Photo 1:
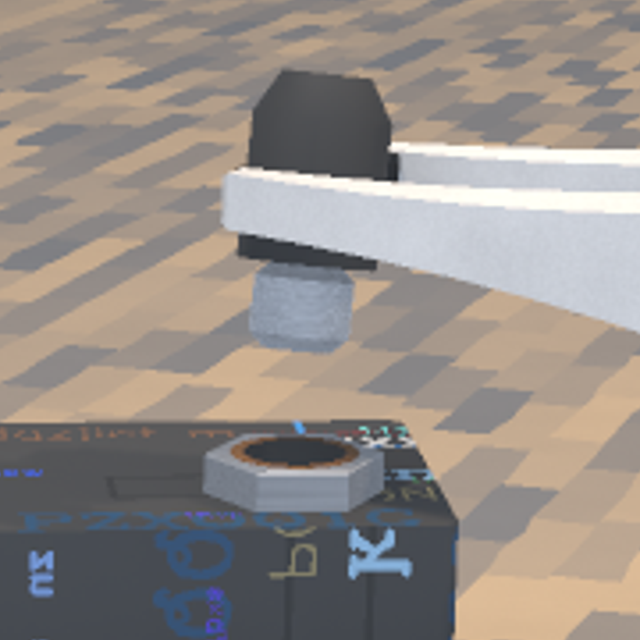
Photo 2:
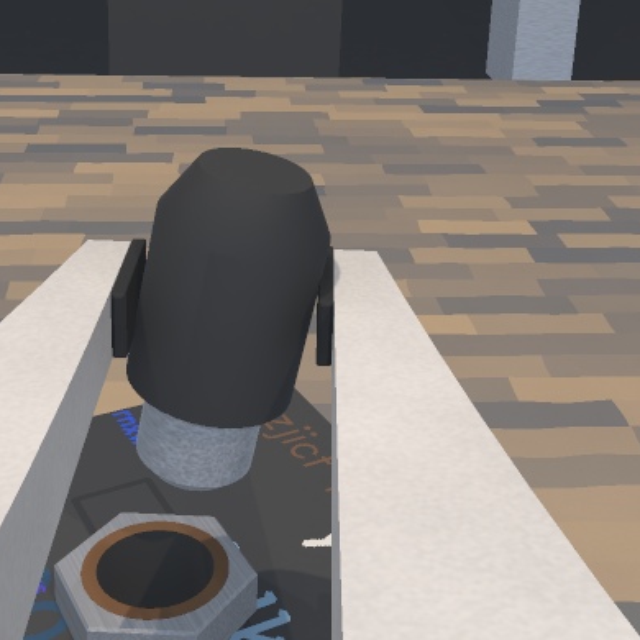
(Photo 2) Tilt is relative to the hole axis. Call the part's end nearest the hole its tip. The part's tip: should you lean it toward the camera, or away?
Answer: toward
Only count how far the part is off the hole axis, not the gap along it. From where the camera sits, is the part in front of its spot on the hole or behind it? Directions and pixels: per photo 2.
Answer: behind
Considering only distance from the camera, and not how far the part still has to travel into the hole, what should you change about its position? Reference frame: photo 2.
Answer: Move it closer to the camera
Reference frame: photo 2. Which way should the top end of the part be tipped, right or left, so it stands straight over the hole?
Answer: It should be tipped left.
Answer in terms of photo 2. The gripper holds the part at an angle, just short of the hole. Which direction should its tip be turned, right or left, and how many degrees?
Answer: Right, 10.3 degrees
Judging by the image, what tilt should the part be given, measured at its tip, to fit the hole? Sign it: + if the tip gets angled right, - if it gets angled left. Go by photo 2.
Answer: 10.3°
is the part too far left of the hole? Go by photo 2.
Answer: no
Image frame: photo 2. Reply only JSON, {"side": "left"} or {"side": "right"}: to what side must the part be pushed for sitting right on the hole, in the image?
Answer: {"side": "left"}
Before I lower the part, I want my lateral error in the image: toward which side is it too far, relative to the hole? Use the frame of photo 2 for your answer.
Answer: The right.
